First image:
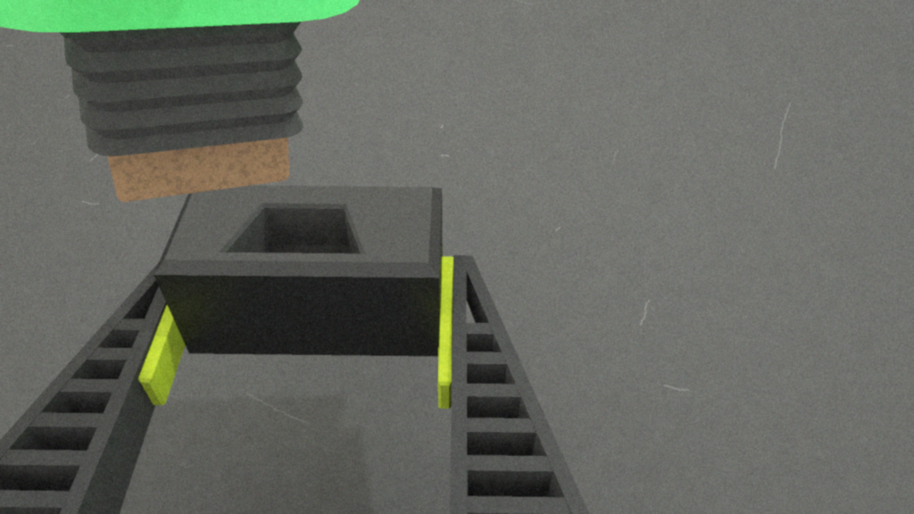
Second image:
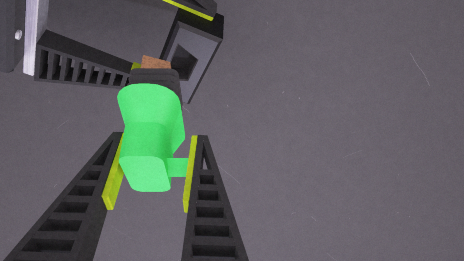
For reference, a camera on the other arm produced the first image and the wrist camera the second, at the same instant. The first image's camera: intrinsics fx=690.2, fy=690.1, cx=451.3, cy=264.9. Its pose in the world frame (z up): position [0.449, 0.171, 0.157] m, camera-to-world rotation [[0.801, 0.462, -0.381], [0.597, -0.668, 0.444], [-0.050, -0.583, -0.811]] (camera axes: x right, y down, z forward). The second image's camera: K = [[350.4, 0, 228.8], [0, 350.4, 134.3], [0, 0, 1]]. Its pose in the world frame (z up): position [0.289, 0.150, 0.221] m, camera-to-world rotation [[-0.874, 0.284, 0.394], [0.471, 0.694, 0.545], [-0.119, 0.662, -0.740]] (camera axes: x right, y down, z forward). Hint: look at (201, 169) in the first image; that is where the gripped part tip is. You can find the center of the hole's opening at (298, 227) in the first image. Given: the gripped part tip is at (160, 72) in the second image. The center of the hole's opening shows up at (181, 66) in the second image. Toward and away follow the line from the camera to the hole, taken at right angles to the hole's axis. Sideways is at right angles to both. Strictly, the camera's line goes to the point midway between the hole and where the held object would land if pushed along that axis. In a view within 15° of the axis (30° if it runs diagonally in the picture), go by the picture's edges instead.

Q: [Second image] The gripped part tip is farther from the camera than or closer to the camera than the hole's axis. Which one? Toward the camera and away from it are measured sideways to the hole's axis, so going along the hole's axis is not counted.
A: Closer
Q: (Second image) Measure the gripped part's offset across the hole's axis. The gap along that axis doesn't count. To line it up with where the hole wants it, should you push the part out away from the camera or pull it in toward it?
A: Push out
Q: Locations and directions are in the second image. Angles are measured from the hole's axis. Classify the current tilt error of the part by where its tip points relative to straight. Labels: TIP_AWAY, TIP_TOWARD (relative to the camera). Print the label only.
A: TIP_TOWARD
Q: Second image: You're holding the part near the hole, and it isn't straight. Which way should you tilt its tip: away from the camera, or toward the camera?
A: away
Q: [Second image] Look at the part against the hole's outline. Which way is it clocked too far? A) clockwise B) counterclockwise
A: B
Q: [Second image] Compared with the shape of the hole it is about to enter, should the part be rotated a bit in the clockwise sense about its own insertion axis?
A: Yes
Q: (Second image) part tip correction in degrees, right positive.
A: 3
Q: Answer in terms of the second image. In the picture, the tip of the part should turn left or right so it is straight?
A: right
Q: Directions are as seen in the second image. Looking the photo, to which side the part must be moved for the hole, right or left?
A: Right
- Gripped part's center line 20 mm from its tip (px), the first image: (184, 40)
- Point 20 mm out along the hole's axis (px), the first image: (278, 136)
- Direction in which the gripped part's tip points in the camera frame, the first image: [-0.12, 0.74, 0.66]
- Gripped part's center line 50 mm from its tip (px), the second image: (147, 167)
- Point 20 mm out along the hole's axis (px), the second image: (177, 91)
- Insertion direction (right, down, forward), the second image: [0.01, -0.74, 0.67]
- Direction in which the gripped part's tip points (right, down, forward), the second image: [-0.01, -0.83, 0.56]
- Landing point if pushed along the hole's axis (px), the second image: (166, 45)
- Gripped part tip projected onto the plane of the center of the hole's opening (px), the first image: (234, 272)
